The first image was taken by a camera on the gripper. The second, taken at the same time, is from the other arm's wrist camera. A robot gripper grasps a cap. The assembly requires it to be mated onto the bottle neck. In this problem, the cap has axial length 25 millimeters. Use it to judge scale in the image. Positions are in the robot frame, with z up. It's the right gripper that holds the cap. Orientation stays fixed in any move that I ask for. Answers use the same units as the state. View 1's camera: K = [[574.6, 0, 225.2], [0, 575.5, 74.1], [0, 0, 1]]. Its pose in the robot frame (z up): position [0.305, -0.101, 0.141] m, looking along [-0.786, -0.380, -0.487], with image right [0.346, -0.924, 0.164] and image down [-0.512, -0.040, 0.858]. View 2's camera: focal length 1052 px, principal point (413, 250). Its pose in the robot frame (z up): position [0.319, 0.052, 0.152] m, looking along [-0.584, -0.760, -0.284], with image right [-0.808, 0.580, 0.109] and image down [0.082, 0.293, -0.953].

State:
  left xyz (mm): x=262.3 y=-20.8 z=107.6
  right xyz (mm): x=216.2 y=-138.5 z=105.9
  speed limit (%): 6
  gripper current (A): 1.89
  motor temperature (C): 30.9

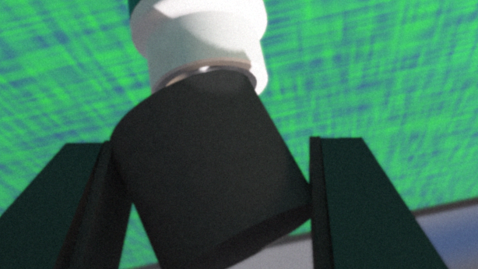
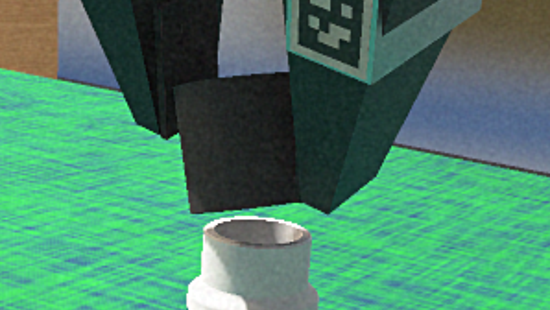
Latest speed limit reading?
6%

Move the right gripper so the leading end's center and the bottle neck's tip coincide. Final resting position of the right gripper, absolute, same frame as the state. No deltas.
x=210.9 y=-147.2 z=97.5

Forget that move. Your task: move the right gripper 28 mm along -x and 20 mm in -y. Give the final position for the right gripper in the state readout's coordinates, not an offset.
x=188.2 y=-158.5 z=105.9
